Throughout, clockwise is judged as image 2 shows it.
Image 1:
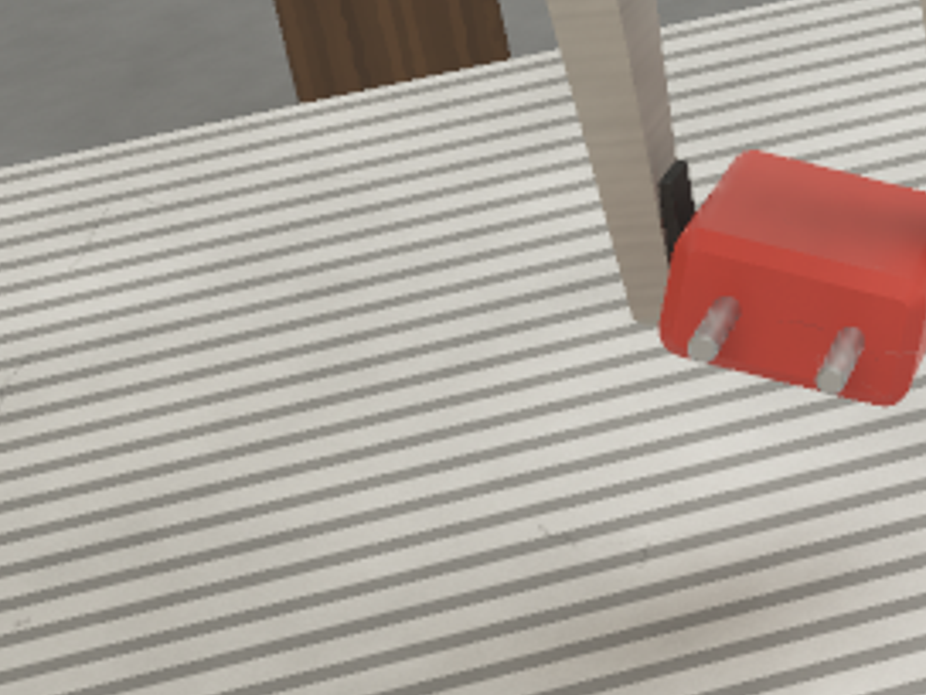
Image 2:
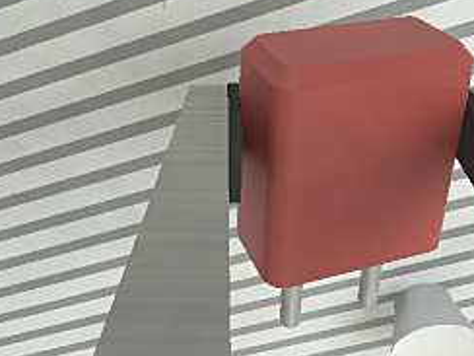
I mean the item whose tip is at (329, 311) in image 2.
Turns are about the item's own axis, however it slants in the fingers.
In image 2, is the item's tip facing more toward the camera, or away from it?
Away

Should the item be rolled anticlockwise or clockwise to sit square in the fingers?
Clockwise

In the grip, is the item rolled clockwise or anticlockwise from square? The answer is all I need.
Anticlockwise
